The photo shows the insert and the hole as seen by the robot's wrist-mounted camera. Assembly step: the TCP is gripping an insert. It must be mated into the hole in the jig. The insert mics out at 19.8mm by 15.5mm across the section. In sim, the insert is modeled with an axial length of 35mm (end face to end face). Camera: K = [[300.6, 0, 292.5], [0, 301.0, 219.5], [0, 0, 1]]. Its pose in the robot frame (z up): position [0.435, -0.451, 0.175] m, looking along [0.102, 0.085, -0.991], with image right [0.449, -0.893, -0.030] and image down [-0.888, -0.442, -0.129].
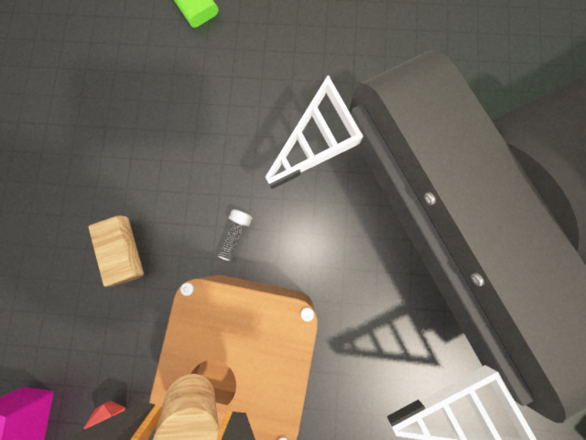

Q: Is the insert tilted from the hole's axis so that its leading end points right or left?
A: left
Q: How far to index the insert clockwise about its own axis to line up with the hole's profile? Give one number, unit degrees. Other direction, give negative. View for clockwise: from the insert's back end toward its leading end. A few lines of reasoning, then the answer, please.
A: Across its leading end, its midline runs from (166, 400) to (212, 398)
Matched to the hole, that would run from (166, 397) to (212, 401)
So it's rolled about 7° counterclockwise
Final answer: +7
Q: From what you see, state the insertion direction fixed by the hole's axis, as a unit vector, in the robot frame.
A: [0.00, 0.00, -1.00]
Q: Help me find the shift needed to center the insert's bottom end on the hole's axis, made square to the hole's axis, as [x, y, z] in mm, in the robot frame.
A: [5.2, -5.0, 0.0]
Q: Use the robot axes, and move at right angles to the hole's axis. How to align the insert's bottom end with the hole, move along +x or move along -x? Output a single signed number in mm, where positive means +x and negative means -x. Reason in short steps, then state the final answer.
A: Move right ≈ 6.8 mm, along [0.45, -0.89, 0.00]
Move toward the bottom of the picture ≈ -2.4 mm, along [-0.89, -0.45, 0.00]
x: 6.8 × 0.45 + -2.4 × -0.89 = 5.2 mm
Final answer: +5.2
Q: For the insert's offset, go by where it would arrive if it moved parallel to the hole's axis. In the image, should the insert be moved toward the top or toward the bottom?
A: Top
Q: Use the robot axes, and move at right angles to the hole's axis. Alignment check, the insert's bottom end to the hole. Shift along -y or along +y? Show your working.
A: Move right ≈ 6.8 mm, along [0.45, -0.89, 0.00]
Move toward the bottom of the picture ≈ -2.4 mm, along [-0.89, -0.45, 0.00]
y: 6.8 × -0.89 + -2.4 × -0.45 = -5.0 mm
Final answer: -y
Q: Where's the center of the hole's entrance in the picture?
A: (212, 385)
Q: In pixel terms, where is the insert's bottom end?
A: (189, 399)
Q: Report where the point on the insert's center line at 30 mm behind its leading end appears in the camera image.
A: (187, 437)
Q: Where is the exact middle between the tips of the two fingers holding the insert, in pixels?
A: (193, 415)
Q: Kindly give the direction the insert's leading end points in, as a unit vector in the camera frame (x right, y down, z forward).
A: [-0.29, 0.16, 0.94]
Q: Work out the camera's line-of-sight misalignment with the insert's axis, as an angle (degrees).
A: 20°
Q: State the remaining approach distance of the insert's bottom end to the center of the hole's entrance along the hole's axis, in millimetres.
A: 7.7 mm
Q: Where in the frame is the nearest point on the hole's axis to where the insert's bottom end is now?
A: (206, 393)
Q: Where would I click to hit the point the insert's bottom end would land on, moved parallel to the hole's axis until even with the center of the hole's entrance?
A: (196, 391)
